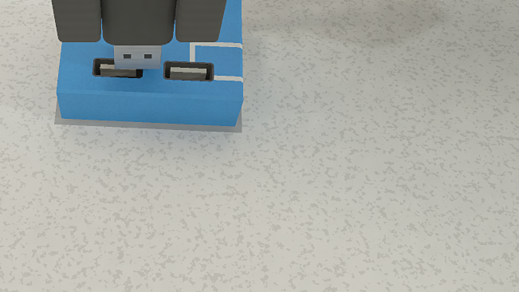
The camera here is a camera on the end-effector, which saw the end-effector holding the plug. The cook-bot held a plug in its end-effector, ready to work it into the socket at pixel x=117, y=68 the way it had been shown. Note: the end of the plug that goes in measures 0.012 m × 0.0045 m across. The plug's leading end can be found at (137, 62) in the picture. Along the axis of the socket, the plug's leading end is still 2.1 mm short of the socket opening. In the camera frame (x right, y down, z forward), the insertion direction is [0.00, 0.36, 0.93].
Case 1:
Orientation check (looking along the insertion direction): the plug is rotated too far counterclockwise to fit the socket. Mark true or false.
True

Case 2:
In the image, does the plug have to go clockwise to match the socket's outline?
Yes.

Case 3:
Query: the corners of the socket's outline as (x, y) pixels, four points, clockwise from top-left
(95, 59), (141, 61), (140, 77), (93, 74)

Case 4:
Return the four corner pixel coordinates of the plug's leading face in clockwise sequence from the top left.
(114, 55), (160, 55), (160, 69), (114, 69)

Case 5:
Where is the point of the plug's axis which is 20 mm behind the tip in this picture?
(138, 10)

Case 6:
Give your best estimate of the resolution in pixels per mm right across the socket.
3.8

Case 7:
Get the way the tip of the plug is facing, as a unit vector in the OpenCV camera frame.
[0.00, 0.37, 0.93]

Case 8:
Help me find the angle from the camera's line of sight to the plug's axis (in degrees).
36°

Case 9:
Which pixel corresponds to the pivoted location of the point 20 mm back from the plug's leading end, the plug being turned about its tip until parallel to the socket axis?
(138, 10)

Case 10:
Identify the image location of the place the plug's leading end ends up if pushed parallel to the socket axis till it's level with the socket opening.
(137, 67)
